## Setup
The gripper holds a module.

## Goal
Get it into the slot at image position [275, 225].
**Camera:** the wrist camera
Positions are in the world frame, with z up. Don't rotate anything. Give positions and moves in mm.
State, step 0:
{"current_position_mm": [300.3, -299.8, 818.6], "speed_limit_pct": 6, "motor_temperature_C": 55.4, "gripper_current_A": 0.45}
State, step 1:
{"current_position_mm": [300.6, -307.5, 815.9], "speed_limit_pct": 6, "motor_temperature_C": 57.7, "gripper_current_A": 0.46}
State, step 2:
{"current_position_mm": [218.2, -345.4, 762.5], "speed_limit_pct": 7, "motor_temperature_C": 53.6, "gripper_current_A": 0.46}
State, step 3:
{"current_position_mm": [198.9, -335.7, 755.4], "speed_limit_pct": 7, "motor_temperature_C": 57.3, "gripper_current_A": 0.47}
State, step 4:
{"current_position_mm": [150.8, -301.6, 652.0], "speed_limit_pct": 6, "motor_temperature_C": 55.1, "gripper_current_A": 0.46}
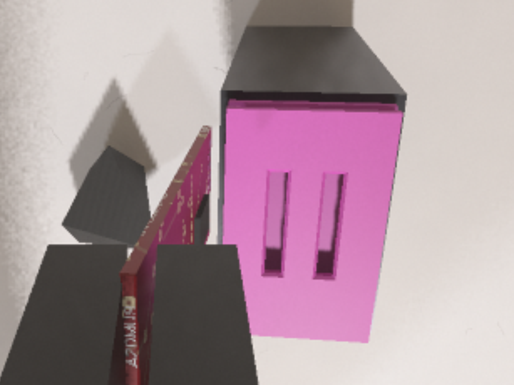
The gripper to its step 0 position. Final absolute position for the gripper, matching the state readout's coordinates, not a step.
[300.3, -299.8, 818.6]
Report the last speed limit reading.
6%
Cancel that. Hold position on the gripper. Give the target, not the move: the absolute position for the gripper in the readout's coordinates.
[150.8, -301.6, 652.0]
